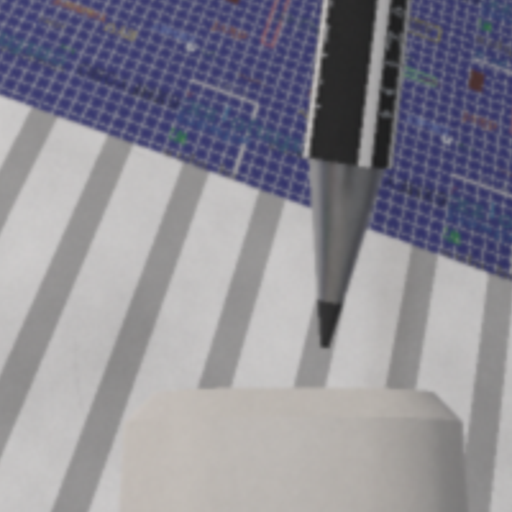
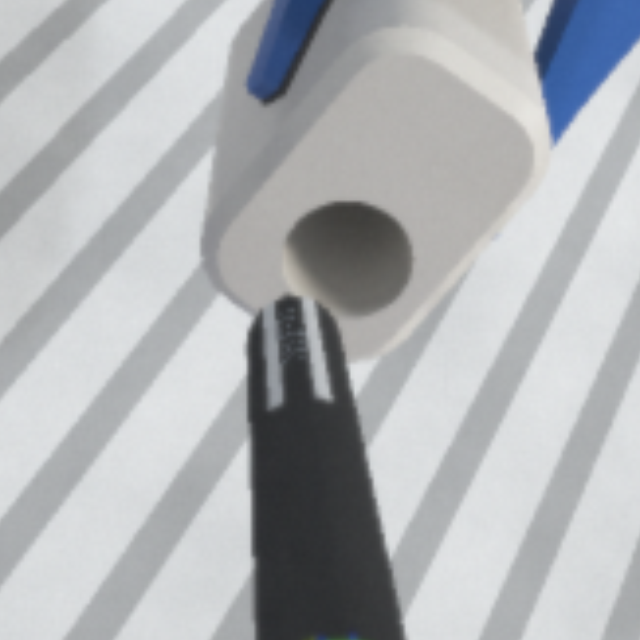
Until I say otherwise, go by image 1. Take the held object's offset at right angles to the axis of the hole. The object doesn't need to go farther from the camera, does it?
No, it doesn't.

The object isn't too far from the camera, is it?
Yes, it is.

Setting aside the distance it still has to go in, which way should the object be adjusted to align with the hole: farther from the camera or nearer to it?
Nearer

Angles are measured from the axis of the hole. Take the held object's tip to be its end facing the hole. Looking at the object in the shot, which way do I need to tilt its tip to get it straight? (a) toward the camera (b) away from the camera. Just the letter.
a

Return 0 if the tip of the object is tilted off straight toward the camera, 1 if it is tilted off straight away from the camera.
1

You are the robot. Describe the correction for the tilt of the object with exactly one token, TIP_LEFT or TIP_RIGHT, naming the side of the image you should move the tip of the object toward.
TIP_RIGHT

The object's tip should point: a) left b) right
b

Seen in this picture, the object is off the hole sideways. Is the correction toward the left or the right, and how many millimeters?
Toward the left, 4.4 mm

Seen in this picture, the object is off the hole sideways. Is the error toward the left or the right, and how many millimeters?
Toward the right, 4.4 mm
